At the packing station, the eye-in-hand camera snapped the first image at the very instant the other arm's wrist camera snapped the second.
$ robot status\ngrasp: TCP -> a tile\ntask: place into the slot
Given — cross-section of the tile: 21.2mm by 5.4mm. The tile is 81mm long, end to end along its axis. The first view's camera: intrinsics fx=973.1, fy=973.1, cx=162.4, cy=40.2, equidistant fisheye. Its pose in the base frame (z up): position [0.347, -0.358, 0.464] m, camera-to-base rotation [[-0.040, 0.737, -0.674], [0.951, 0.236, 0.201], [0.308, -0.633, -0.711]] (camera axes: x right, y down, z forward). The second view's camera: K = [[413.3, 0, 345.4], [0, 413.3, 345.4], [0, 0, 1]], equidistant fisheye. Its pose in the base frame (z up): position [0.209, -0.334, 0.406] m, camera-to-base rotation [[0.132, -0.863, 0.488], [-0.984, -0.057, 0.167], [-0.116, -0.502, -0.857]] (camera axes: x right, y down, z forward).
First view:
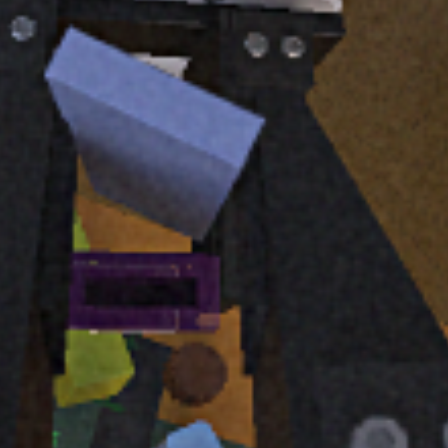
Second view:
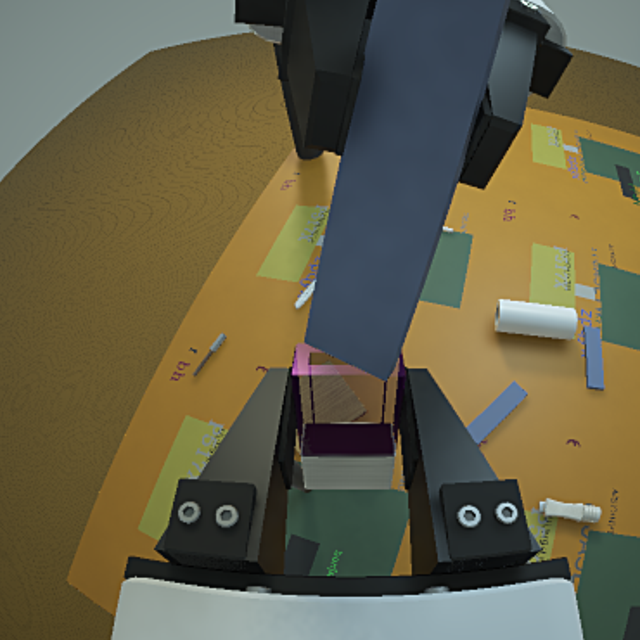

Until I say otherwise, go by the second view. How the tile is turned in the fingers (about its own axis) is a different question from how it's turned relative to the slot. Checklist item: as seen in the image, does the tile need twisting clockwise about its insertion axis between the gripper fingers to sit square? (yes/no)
No
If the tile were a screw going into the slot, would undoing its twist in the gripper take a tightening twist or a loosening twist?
It would take a loosening twist of 26 degrees.
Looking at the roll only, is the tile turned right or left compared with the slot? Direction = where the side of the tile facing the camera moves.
Left
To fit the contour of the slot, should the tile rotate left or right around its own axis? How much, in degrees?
Right, 26°
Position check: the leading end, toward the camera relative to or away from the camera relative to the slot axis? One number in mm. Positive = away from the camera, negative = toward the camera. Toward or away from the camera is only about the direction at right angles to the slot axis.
-15.1
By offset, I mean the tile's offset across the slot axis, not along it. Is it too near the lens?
Yes
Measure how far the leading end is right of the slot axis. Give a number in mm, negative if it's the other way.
0.1
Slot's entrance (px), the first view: [140, 291]
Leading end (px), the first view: [153, 204]
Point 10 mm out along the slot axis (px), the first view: [151, 289]
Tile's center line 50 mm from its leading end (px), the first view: [153, 153]
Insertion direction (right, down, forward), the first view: [-0.22, 0.29, 0.93]
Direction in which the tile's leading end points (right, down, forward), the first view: [-0.01, 0.29, 0.96]
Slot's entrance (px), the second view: [348, 358]
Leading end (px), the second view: [348, 356]
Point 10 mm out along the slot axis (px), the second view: [348, 328]
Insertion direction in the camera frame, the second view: [0.00, 0.81, 0.59]
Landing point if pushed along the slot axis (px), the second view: [348, 395]
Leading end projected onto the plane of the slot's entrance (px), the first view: [140, 212]
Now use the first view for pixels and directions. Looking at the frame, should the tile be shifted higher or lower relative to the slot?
Lower
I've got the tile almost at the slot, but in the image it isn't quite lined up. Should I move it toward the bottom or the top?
bottom
